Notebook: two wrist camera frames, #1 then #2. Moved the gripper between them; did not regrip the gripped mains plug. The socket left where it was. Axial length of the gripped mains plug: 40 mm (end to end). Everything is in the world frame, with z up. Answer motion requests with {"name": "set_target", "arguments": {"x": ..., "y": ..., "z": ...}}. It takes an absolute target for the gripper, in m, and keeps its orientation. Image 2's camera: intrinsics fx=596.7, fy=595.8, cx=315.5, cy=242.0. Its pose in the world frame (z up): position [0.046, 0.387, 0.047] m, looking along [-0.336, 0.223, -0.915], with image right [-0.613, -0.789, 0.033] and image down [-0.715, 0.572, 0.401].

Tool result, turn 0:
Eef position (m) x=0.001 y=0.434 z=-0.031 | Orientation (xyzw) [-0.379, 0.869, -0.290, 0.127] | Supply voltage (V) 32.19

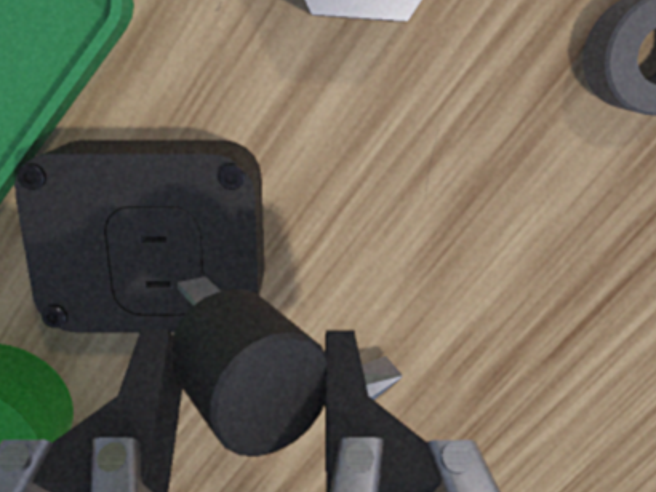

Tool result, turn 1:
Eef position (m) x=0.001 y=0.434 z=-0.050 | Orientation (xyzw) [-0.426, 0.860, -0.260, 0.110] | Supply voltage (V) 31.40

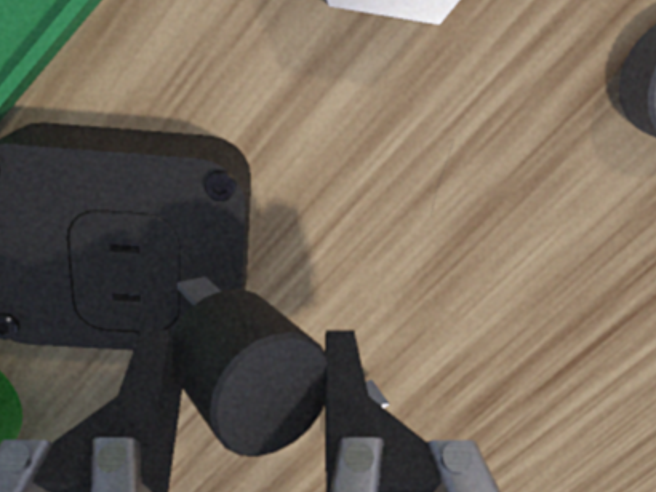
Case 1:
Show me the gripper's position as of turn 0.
x=0.001 y=0.434 z=-0.031
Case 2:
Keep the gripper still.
{"name": "set_target", "arguments": {"x": 0.001, "y": 0.434, "z": -0.050}}
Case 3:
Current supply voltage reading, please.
31.40 V
